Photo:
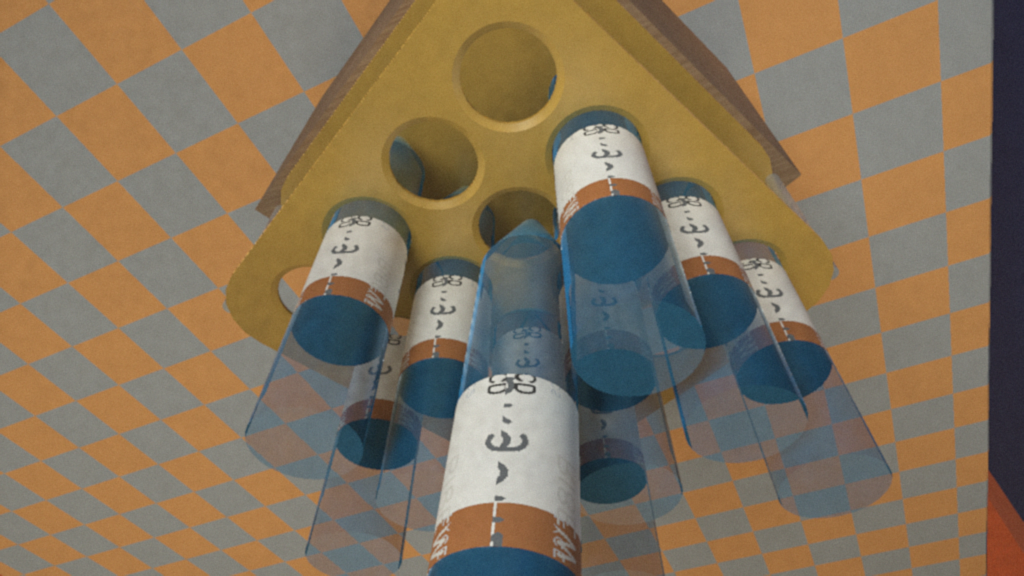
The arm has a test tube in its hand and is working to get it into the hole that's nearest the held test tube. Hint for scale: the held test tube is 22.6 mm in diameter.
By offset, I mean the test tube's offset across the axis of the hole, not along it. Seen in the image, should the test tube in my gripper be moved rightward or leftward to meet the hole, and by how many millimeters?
Leftward, 3.0 mm
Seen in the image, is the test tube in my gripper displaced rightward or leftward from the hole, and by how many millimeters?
Rightward, 3.0 mm
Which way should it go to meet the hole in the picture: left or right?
Left
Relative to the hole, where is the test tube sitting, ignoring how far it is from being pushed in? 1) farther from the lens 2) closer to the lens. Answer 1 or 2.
2
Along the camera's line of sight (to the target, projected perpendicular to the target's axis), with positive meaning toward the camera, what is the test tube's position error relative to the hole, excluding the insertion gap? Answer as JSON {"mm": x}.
{"mm": 4.9}
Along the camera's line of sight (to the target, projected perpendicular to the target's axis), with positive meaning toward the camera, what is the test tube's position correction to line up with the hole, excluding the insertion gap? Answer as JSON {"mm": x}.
{"mm": -4.9}
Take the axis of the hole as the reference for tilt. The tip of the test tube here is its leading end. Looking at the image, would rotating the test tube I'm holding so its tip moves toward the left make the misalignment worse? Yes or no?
No
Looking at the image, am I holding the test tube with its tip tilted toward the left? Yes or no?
No
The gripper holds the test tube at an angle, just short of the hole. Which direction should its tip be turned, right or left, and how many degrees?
Left, 3 degrees
